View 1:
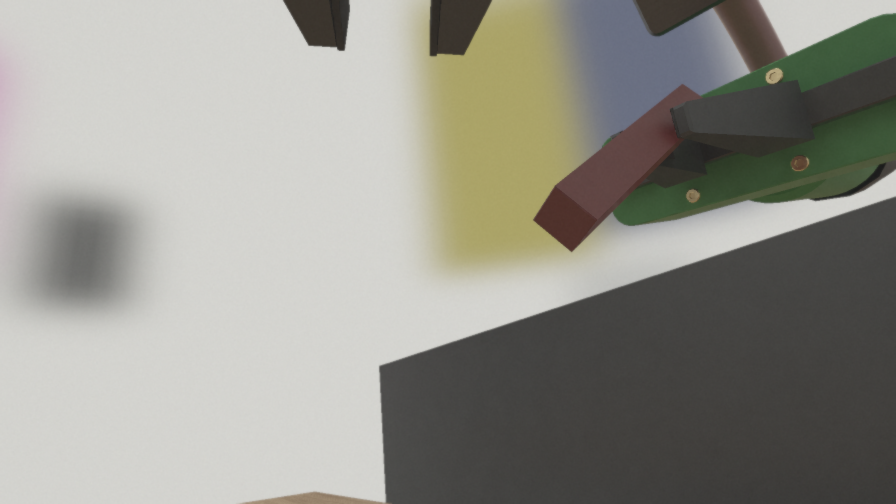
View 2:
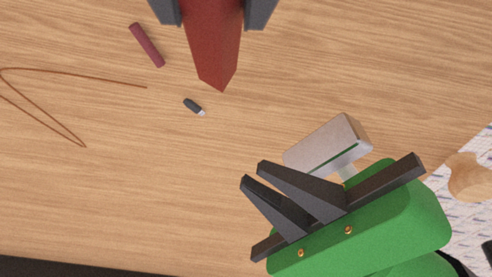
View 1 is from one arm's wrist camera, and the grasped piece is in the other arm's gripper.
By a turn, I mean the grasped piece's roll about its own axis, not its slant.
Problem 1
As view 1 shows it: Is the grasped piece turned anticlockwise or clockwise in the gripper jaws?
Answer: Anticlockwise
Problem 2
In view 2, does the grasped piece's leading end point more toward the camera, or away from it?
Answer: Away
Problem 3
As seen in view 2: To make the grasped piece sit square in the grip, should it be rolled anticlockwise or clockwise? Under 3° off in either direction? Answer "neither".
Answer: Anticlockwise
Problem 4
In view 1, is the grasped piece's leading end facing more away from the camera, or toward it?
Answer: Toward
